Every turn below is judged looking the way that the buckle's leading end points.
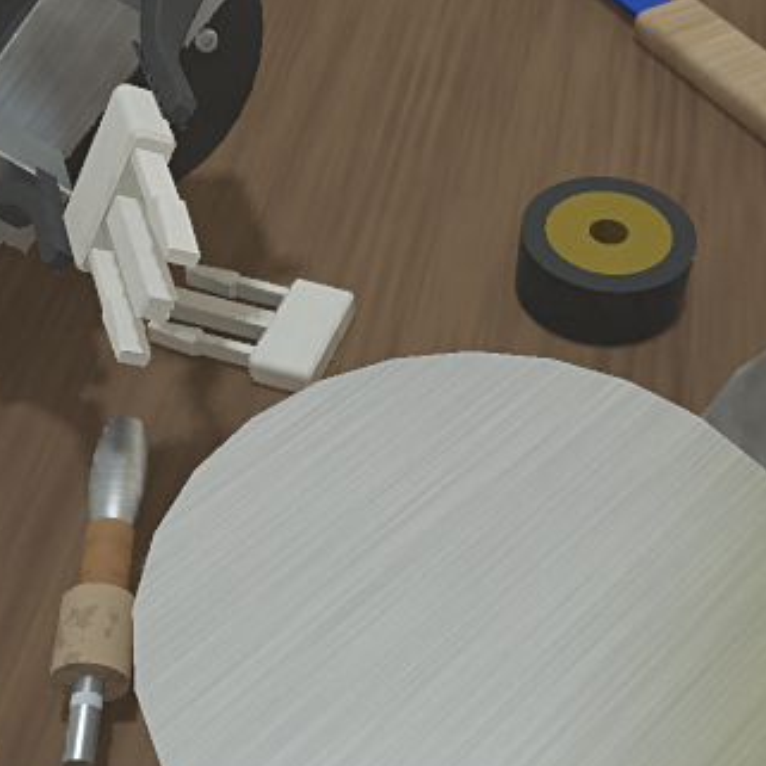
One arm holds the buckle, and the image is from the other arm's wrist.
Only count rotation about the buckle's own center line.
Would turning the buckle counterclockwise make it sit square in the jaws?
yes
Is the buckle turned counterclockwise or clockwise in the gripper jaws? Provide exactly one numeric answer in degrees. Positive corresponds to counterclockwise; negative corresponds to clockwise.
-16
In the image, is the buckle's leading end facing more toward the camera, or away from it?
toward
